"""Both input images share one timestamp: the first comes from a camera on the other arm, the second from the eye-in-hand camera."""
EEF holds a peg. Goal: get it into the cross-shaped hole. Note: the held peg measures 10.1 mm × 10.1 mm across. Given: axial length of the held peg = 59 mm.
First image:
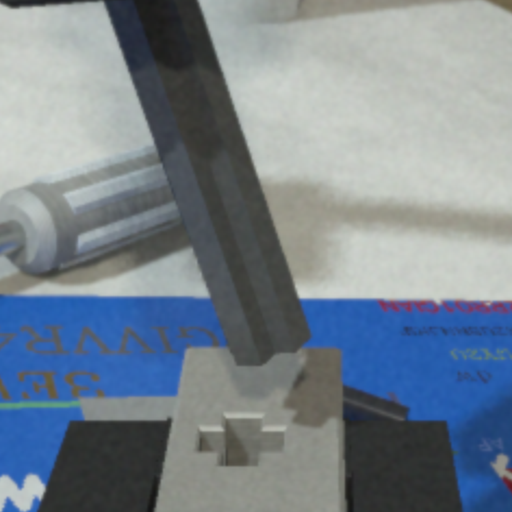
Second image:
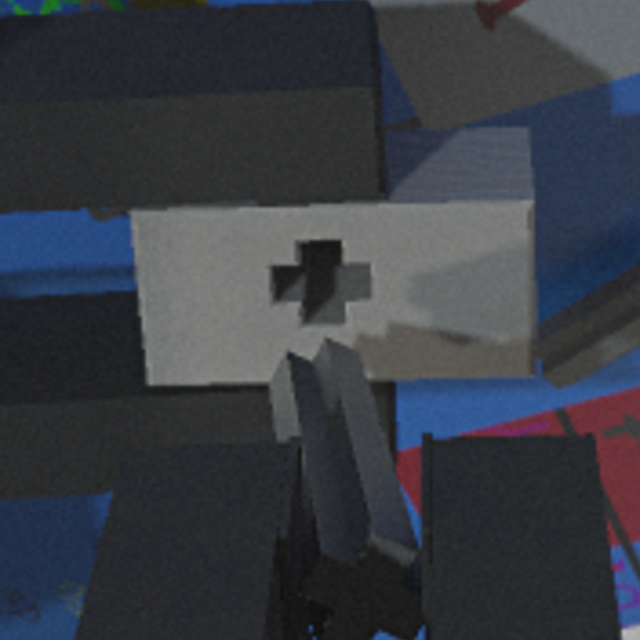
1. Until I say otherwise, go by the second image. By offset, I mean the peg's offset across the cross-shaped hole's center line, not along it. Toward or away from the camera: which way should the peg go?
Toward the camera
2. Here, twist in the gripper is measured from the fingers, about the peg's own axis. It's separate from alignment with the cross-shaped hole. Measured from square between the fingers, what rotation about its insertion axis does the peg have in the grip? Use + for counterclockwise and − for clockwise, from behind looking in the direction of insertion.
-29°
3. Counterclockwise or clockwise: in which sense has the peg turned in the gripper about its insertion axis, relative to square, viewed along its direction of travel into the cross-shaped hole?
Clockwise
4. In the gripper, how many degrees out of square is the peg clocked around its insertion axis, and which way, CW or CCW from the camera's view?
29° CW
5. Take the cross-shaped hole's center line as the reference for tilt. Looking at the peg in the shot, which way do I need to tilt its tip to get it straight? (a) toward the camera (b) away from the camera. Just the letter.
a
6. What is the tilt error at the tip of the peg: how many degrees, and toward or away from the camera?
18° away from the camera
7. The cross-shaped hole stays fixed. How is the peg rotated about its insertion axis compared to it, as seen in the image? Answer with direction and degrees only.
clockwise 30 degrees
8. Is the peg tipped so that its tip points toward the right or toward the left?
Its tip points toward the left.
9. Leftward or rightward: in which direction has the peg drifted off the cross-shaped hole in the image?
Rightward
